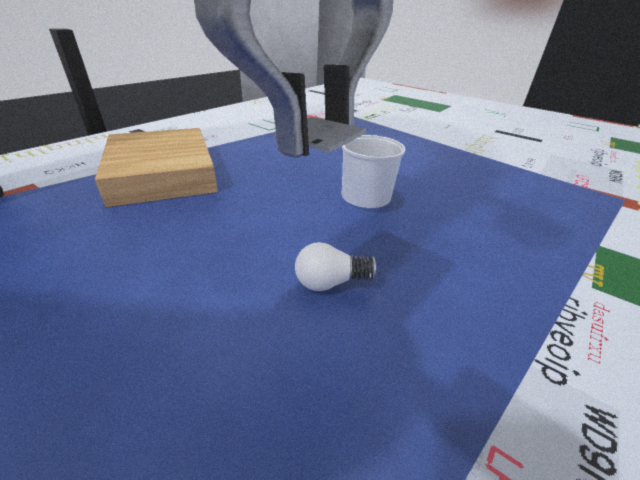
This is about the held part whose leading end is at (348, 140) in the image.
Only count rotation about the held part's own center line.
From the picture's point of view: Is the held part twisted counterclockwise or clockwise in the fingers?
counterclockwise

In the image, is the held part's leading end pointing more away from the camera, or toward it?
toward
